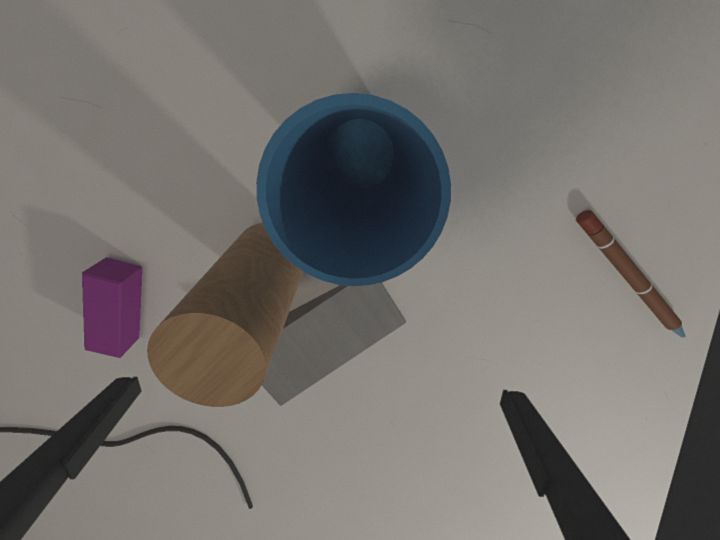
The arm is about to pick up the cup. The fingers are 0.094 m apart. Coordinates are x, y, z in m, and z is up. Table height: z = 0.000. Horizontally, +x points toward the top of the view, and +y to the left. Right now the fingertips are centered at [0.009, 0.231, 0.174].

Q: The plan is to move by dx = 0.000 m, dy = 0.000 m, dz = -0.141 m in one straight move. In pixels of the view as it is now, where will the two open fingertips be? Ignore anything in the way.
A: [269, 219] and [425, 224]

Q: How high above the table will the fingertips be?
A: 0.033 m

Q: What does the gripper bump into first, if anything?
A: The cup

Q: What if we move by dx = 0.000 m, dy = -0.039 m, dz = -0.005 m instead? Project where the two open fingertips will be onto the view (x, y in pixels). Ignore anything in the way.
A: [291, 373] and [639, 385]

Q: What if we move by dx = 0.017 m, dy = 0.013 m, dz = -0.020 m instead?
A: [118, 288] and [442, 299]

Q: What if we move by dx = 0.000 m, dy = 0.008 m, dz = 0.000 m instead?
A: [108, 383] and [468, 395]

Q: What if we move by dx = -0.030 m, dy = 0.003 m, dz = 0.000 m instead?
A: [155, 462] and [473, 474]
